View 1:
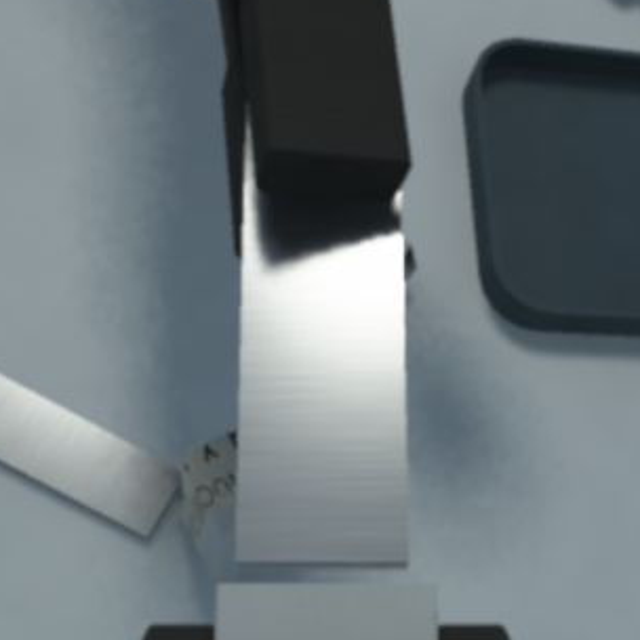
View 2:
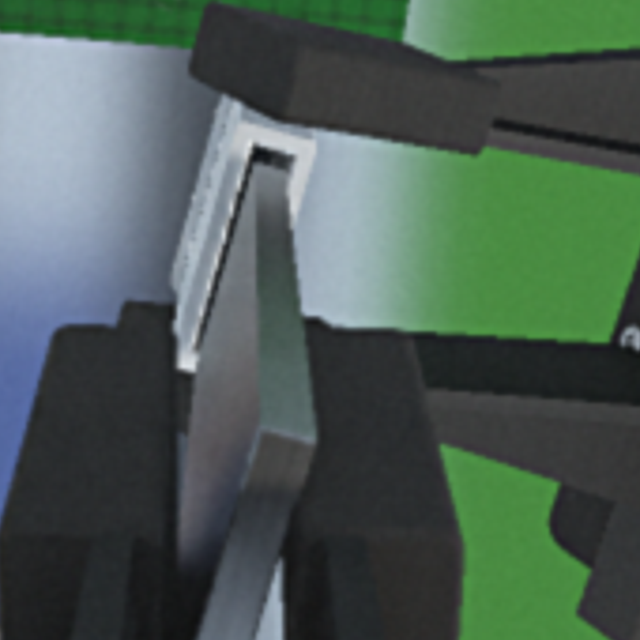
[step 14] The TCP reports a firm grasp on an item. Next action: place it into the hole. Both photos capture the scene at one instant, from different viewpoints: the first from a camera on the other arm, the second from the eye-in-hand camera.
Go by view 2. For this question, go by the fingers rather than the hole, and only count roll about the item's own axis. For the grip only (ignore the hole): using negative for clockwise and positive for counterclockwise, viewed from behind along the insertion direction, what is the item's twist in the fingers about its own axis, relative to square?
-15°

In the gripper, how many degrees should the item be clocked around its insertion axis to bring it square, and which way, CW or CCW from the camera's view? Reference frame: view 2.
15° CCW
